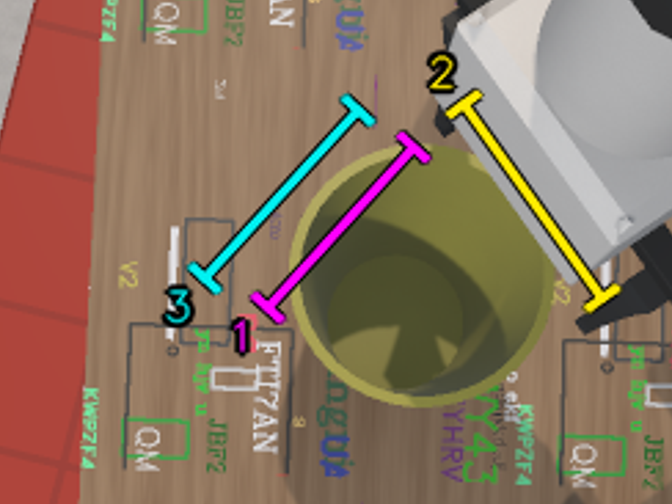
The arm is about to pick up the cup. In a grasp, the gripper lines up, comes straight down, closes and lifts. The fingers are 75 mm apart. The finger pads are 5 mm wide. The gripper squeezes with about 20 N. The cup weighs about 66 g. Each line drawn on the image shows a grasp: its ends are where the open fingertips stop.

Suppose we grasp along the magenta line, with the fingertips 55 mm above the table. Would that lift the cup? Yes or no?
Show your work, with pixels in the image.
Open fingertips: (267, 307) and (413, 147)
Way in: clear.
The fingers overlap it by 26 mm from their tips.
They meet a corner or a slope.
That's too steep for friction to hold.
Answer: No
